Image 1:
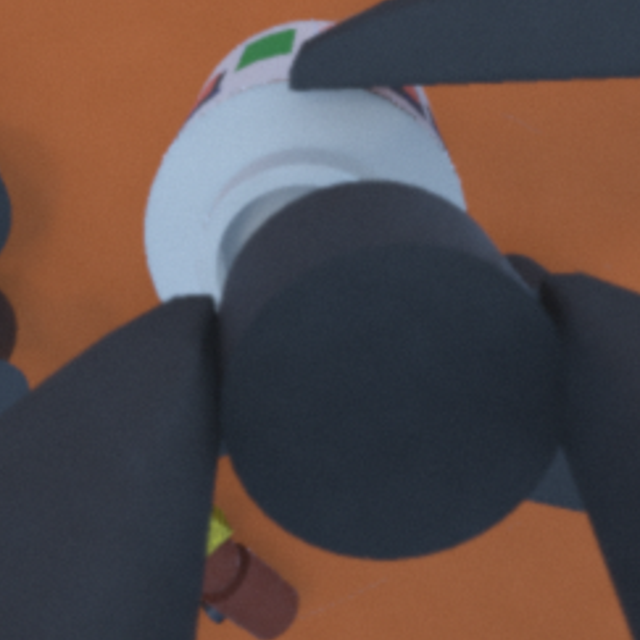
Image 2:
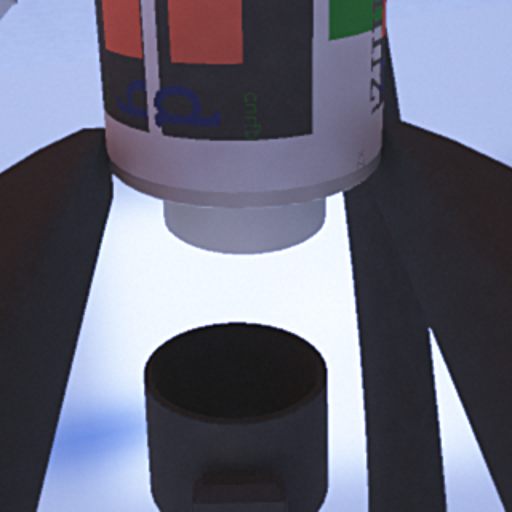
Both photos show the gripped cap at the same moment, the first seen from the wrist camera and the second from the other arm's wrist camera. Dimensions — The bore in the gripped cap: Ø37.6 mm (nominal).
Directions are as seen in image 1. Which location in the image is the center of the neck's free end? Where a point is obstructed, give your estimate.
(303, 270)
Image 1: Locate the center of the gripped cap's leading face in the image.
(365, 321)
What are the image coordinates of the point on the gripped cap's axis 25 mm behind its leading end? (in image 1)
(393, 399)
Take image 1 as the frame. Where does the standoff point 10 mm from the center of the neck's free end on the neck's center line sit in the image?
(302, 291)
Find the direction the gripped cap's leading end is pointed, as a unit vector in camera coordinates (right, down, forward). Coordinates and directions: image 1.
[-0.08, -0.33, 0.94]
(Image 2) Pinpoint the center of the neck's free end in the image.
(244, 217)
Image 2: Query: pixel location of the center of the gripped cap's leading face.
(234, 365)
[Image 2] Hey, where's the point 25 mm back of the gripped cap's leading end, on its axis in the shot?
(238, 464)
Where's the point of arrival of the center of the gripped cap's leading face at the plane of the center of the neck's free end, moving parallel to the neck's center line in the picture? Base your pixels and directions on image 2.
(231, 237)
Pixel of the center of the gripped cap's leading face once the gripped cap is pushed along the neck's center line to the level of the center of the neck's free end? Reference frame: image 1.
(360, 248)
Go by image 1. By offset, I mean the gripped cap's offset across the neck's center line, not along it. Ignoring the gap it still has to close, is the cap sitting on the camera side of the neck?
Yes
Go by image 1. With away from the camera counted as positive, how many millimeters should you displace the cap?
4 mm
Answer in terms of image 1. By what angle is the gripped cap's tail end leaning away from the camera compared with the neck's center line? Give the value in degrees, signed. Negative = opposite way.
0
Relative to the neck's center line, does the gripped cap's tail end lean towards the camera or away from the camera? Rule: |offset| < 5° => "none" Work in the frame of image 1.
none
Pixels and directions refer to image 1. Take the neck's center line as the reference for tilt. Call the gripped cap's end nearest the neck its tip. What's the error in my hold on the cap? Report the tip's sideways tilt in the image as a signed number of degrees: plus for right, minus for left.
-6°
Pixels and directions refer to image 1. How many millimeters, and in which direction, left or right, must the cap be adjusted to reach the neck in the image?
9 mm, left
